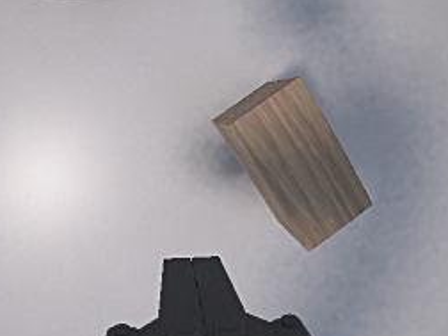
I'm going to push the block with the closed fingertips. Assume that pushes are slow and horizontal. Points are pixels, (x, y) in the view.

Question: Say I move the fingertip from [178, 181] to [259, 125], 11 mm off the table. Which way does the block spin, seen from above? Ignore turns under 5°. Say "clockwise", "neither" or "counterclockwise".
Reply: clockwise
